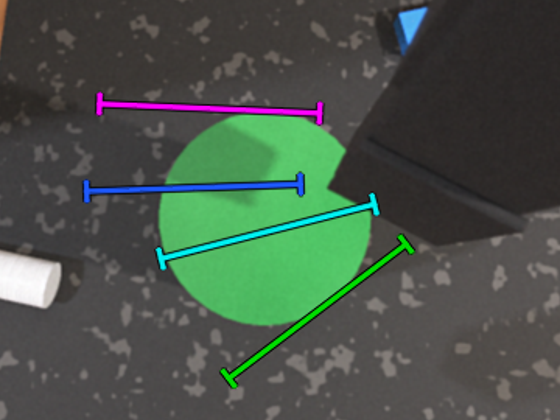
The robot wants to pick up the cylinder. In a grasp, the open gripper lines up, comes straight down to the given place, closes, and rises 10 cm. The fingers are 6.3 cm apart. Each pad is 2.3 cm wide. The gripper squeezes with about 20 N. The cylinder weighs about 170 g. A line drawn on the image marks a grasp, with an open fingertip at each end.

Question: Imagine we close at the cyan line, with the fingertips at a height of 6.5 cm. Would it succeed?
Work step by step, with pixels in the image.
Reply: Open fingertips: (161, 258) and (374, 204)
Way in: clear.
The fingers overlap it by 3.4 cm from their tips.
Width at the pads: 4.9 cm
Once gripped, the pads press on it head-on.
Weight: about 170 g
Center of mass: (262, 228), 0.2 cm horizontally from the middle of where it's gripped
The pads can hold that.
Answer: Yes
